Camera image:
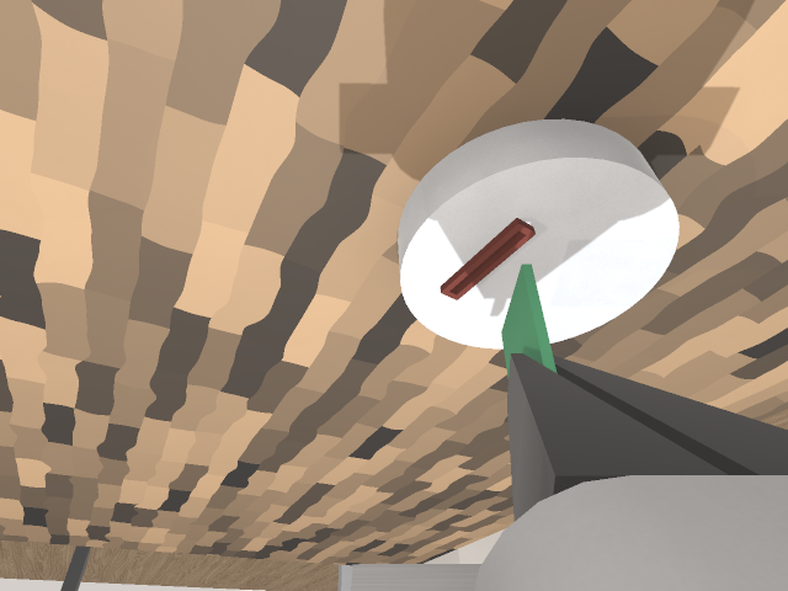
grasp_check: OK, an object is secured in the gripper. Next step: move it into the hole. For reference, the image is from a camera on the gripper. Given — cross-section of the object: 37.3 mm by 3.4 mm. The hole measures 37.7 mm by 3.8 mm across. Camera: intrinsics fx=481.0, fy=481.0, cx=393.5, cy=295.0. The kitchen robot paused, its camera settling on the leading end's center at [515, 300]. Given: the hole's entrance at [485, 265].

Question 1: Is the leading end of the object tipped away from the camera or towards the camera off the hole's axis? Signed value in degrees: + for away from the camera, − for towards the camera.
4
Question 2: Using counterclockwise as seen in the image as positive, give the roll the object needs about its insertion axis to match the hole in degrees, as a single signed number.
-33
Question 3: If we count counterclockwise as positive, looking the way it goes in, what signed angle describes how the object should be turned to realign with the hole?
-33°
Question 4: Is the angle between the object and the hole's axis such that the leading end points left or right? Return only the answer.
right
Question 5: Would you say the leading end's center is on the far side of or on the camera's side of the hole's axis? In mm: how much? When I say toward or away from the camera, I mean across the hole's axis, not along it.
far side, 12.4 mm
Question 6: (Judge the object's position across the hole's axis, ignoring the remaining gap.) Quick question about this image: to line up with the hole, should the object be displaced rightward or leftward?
It should be displaced leftward.
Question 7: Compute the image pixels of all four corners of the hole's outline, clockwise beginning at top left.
[449, 291], [518, 230], [526, 235], [456, 295]
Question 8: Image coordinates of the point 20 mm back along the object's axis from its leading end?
[523, 343]
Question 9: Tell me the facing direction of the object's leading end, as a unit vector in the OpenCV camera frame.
[0.04, -0.72, 0.69]
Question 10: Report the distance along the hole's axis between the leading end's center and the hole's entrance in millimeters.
9.6 mm
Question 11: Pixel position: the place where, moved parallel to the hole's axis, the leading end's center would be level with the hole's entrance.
[510, 281]
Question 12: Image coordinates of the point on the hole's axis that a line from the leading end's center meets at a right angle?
[489, 284]
